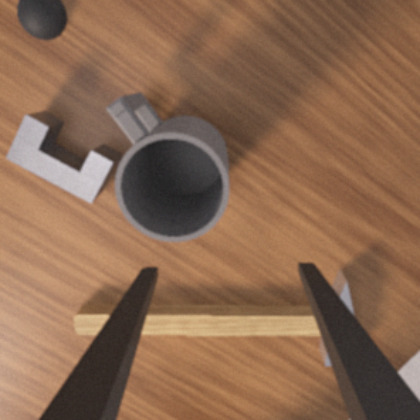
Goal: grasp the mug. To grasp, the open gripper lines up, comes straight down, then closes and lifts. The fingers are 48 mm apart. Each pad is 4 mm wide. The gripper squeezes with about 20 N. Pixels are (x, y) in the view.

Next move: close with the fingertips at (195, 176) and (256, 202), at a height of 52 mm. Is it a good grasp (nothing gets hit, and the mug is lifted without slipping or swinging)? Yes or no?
Yes
